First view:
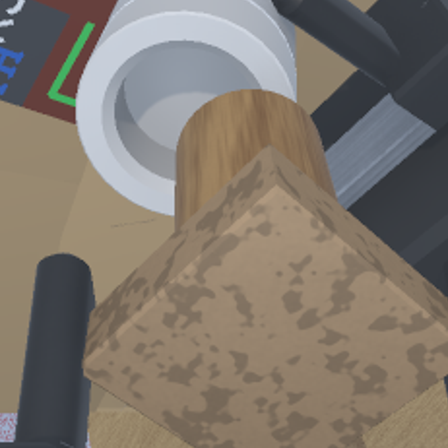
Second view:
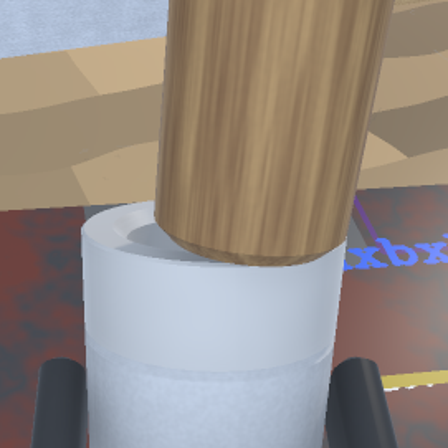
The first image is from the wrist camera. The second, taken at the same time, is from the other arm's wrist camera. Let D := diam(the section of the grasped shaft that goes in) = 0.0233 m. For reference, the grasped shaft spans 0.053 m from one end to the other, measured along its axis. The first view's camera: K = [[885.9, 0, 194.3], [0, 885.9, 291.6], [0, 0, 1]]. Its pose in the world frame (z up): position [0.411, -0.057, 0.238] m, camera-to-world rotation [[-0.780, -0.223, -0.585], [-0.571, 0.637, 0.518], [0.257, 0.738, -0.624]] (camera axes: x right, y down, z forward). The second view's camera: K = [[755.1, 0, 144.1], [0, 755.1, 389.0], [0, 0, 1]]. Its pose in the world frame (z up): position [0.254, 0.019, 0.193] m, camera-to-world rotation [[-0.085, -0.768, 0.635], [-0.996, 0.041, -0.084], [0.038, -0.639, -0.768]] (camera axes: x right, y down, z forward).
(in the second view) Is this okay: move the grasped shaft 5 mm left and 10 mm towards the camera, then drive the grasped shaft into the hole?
Not yet. That move goes the wrong way. Tilt the grasped shaft's tail end 4 degrees left and 4 degrees away from the camera, pivoting on its tip. Move the grasped shaft 5 mm left and 10 mm away from the camera. Then push it straight in.
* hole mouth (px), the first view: (185, 122)
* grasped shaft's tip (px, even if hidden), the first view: (248, 152)
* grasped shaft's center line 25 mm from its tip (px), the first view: (258, 234)
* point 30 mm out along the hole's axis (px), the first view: (164, 219)
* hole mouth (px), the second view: (212, 225)
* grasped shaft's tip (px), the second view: (247, 238)
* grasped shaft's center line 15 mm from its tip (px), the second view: (264, 110)
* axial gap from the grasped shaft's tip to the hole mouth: 1 mm
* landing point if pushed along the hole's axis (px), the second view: (246, 246)
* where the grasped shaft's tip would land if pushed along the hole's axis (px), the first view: (248, 149)

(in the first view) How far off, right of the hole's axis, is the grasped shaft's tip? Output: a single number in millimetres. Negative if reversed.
11

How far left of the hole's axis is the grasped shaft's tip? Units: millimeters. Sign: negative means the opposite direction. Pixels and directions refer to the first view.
-11

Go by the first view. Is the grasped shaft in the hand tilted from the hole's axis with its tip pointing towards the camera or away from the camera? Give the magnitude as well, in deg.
1 degree away

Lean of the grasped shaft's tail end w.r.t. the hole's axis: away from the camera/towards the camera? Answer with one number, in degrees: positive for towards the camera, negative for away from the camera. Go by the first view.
1
